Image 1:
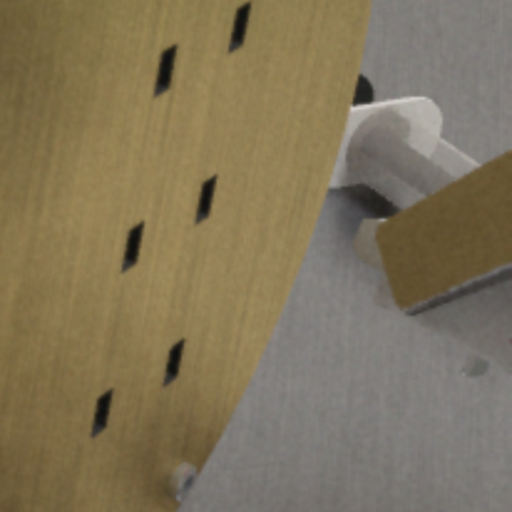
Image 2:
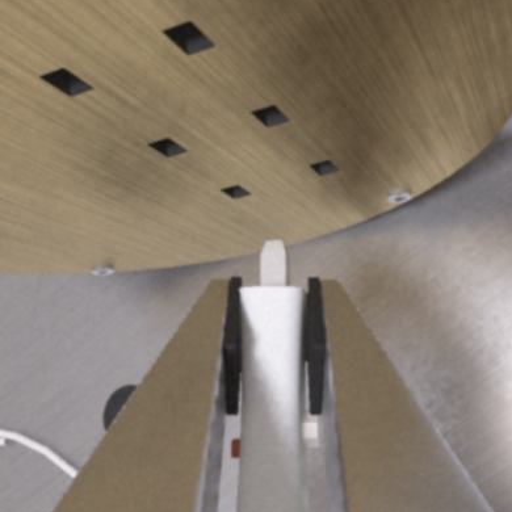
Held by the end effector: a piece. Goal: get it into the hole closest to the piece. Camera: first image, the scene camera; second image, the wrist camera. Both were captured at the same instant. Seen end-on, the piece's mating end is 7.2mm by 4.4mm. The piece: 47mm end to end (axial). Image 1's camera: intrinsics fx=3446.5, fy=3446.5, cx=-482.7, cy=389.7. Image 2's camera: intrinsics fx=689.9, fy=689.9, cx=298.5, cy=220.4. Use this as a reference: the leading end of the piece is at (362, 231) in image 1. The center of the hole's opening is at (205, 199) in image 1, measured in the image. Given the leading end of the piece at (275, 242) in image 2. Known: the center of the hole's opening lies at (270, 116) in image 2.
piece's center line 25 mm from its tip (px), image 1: (492, 304)
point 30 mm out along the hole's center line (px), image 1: (371, 264)
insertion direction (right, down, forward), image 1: [-0.77, -0.37, 0.52]
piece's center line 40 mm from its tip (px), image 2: (274, 482)
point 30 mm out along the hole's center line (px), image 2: (288, 263)
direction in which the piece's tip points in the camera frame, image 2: [0.00, -0.98, 0.21]
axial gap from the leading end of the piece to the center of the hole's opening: 27 mm
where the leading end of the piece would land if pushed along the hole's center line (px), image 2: (260, 106)
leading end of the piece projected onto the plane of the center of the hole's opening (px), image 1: (211, 172)

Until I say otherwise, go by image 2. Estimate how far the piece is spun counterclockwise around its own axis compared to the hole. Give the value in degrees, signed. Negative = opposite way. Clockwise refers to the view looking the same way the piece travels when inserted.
-17

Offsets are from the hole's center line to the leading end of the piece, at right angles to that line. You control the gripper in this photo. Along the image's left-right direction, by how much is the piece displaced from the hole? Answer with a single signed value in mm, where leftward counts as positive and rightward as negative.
+2 mm

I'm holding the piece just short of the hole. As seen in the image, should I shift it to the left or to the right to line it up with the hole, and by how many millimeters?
To the right, 2 mm

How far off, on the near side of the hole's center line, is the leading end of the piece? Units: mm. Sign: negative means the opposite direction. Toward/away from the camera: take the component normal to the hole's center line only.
5

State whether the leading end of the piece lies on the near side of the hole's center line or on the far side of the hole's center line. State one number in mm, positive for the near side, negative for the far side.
5

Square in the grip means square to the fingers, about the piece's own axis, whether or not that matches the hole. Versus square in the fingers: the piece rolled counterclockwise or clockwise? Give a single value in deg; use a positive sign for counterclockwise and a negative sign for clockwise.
7

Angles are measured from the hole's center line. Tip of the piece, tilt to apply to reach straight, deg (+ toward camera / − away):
-7°

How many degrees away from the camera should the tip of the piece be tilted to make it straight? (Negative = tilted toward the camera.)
7°

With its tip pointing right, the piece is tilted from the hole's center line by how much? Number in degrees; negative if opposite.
7

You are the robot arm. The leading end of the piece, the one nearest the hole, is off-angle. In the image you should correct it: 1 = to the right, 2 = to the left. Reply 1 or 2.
2
